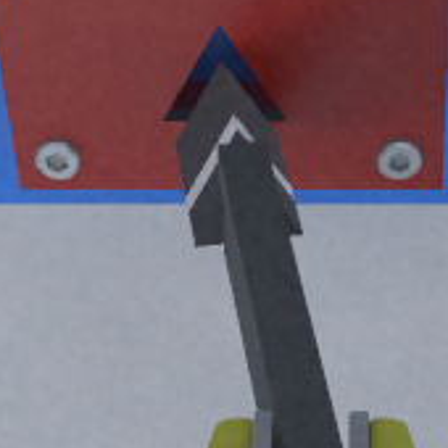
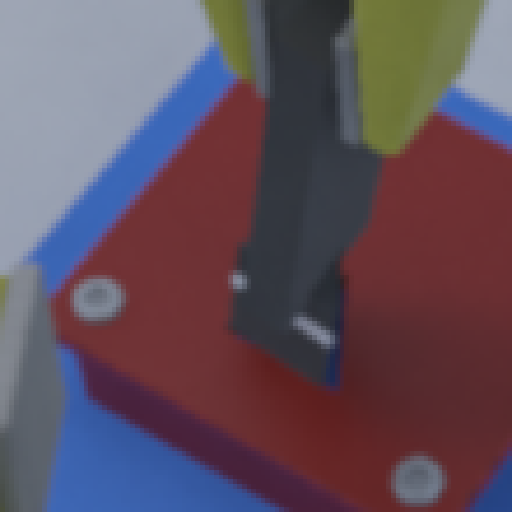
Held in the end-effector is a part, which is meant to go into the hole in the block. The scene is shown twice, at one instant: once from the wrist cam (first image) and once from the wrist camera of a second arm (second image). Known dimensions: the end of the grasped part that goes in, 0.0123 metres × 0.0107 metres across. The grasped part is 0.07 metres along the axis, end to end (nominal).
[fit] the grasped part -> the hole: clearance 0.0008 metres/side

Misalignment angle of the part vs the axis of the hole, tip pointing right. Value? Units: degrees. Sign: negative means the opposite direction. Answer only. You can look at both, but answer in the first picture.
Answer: -11
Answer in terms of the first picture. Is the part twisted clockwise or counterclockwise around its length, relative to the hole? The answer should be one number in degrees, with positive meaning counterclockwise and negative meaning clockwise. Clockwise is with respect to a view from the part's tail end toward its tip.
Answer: 0
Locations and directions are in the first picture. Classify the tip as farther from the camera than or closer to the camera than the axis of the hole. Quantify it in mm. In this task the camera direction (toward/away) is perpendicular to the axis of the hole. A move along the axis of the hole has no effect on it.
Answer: 2 mm farther
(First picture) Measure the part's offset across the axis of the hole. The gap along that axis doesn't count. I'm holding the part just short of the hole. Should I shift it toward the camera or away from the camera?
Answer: I should shift it toward the camera.
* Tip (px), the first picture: [224, 110]
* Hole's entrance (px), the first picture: [223, 89]
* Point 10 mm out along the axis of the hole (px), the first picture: [218, 137]
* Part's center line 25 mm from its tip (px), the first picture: [253, 240]
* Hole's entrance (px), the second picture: [303, 331]
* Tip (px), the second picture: [293, 335]
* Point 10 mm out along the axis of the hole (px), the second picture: [297, 281]
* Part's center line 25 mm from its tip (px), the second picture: [311, 232]
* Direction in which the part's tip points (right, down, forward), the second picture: [-0.16, 0.38, 0.91]
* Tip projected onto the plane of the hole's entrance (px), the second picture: [294, 343]
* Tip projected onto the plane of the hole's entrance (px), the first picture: [224, 102]
